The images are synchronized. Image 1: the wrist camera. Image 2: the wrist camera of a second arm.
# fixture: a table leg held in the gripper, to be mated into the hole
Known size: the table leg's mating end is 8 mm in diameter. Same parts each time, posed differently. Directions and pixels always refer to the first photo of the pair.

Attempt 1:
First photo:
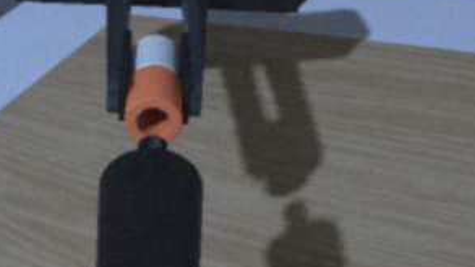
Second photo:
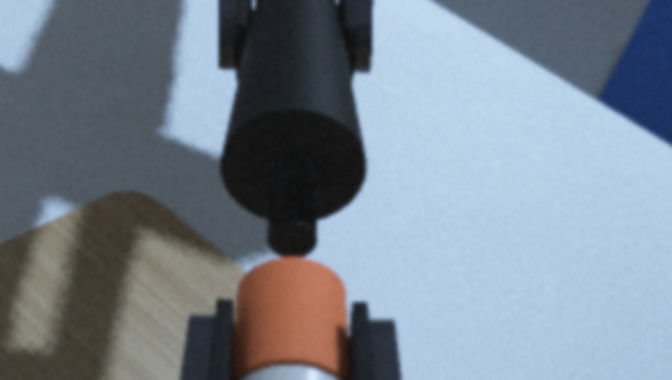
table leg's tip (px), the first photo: (152, 146)
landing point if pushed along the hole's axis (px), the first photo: (153, 123)
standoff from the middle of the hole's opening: 11 mm

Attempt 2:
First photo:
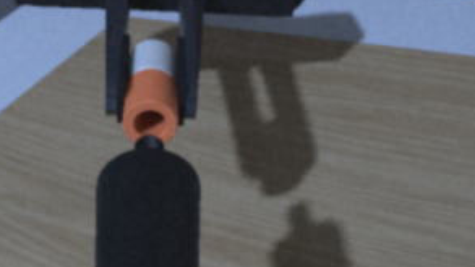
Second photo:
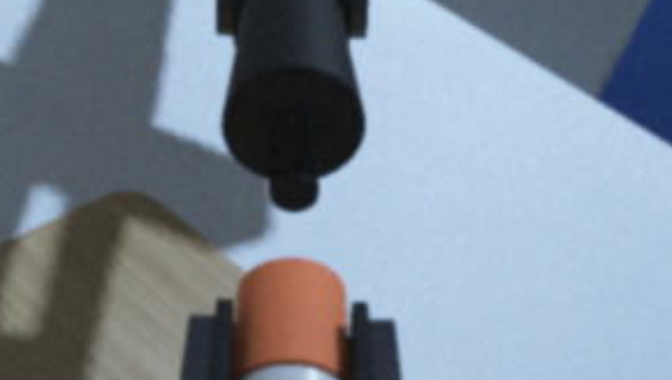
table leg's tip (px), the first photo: (149, 146)
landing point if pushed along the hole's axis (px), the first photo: (150, 111)
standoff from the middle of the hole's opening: 17 mm

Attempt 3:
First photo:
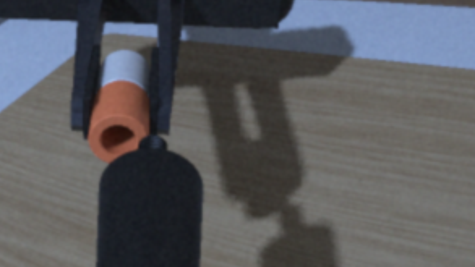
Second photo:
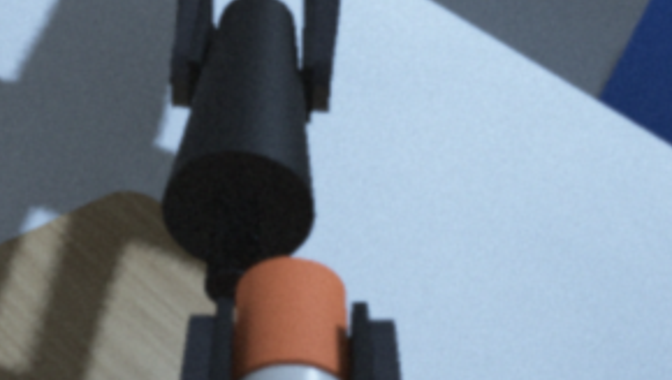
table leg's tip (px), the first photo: (152, 146)
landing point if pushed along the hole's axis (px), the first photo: (152, 144)
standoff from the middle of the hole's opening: 1 mm

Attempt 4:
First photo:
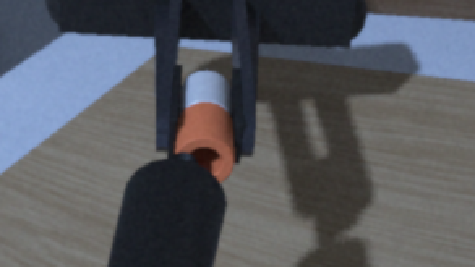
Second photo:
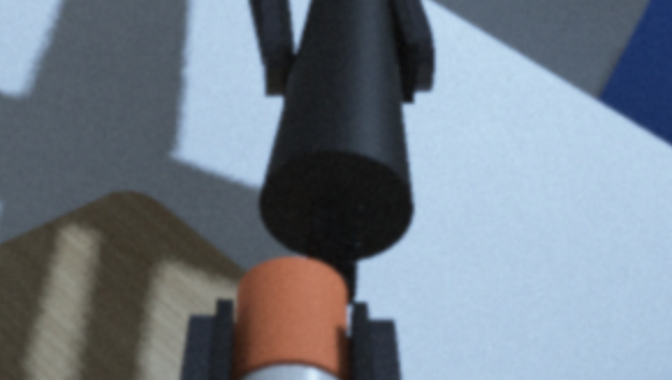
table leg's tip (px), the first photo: (183, 164)
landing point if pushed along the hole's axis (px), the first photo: (183, 163)
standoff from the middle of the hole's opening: 0 mm

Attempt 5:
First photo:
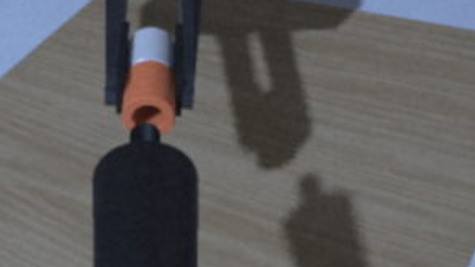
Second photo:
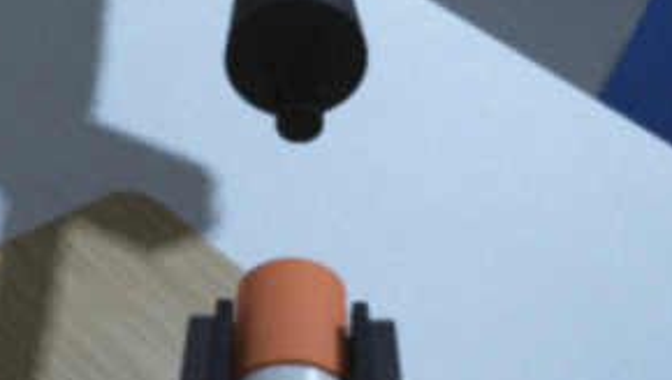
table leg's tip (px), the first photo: (145, 133)
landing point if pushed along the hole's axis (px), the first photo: (147, 81)
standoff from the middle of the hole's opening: 23 mm

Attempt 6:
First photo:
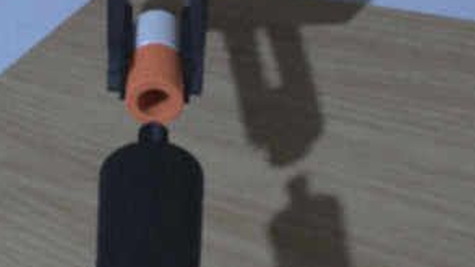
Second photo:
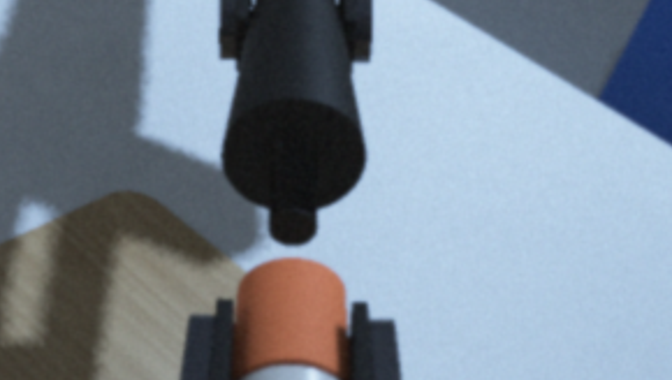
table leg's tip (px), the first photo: (153, 133)
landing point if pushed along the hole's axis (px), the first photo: (154, 102)
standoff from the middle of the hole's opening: 13 mm
